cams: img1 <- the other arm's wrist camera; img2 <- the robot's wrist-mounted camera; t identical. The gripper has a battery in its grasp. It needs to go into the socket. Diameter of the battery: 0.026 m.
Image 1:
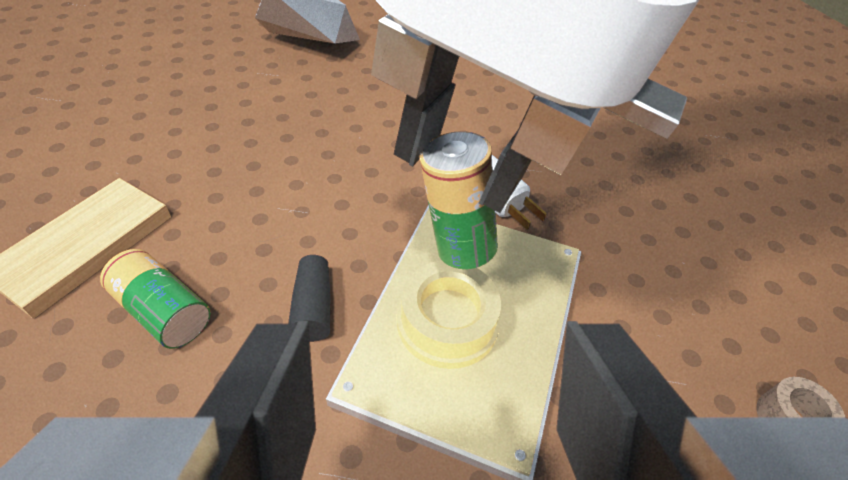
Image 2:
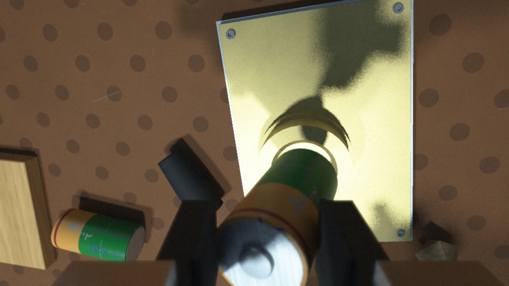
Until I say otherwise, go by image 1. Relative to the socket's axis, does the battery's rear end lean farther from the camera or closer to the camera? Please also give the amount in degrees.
2° farther

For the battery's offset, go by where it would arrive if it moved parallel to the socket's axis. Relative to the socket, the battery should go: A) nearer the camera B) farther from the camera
A

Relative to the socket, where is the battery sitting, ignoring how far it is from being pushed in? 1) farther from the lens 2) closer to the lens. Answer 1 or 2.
1

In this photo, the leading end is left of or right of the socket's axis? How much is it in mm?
2.9 mm right

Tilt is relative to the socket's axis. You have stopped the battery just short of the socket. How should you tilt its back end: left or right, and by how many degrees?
Right, 12°

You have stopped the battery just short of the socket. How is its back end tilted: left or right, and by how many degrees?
Left, 12°
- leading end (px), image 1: [467, 247]
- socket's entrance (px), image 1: [451, 299]
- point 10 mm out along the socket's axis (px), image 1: [453, 286]
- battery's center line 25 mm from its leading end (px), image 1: [461, 203]
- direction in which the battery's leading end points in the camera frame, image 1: [0.16, 0.71, 0.69]
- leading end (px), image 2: [303, 179]
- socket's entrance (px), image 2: [303, 171]
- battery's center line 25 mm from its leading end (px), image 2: [285, 211]
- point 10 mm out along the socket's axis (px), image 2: [303, 180]
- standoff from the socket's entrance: 28.5 mm
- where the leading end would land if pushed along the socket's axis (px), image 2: [304, 154]
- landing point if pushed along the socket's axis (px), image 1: [460, 285]
